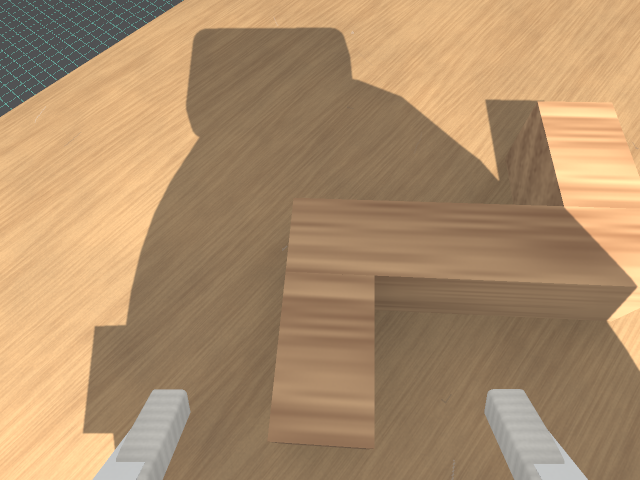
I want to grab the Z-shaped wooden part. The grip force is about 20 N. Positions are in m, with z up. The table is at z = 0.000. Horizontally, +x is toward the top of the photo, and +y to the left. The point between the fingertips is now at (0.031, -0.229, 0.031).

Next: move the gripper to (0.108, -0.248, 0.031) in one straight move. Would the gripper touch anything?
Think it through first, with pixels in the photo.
Path of the gripper's tip: (335, 401) to (383, 173)
Height above the table: 0.031 m to 0.031 m
After 0.033 m, a finger hits the Z-shaped wooden part at (523, 281).
Answer: Yes.

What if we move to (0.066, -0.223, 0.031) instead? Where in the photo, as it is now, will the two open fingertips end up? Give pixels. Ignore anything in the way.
(187, 284) and (445, 282)

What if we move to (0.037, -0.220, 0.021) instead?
(173, 384) and (440, 384)
